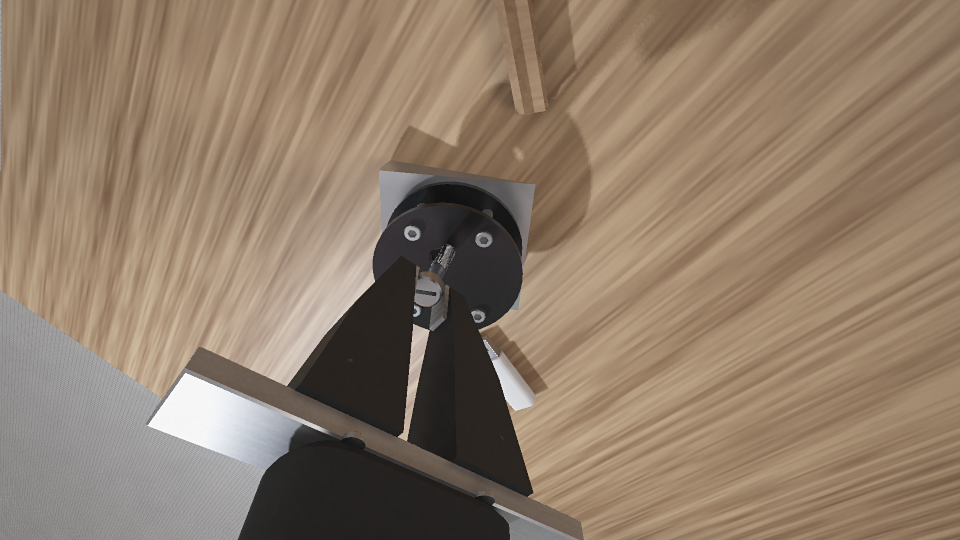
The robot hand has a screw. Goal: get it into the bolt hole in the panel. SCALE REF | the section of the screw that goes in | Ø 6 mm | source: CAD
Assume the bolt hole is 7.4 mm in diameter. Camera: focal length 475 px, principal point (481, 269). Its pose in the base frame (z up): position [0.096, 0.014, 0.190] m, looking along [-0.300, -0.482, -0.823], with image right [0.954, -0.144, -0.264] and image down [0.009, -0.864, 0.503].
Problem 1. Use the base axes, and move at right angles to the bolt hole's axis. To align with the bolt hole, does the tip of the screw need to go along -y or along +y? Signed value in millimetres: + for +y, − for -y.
-4
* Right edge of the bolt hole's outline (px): (448, 260)

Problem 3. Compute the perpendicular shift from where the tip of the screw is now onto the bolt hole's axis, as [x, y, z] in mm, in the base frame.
[-4.3, -3.9, 0.7]
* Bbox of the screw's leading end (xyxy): [441, 244, 455, 257]
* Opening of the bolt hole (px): (440, 258)

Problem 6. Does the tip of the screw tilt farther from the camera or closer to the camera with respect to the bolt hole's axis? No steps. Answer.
Farther

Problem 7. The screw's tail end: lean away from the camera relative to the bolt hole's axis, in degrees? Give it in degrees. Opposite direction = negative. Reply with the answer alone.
-5
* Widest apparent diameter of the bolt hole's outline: 18 px
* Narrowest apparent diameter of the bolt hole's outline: 15 px

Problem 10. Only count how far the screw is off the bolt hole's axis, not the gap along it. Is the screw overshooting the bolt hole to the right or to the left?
right

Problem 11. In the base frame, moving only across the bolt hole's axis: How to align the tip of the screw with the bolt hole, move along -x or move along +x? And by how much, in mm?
4 mm -x
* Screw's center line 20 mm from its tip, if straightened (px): (441, 278)
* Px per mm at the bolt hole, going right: 2.5
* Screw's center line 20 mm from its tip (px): (436, 272)

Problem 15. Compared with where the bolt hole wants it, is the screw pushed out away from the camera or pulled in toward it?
Pulled in

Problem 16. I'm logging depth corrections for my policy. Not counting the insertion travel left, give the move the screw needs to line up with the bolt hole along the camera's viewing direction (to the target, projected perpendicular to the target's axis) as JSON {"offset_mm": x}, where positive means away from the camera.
{"offset_mm": 5}
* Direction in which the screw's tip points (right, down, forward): [0.16, -0.42, 0.89]

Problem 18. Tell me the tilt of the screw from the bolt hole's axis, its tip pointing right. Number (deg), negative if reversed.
7

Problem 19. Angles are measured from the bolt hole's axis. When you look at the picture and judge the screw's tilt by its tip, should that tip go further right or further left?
The tip should go further left.
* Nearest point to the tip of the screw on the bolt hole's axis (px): (439, 260)
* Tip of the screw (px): (448, 251)
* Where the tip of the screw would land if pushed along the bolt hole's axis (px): (448, 248)
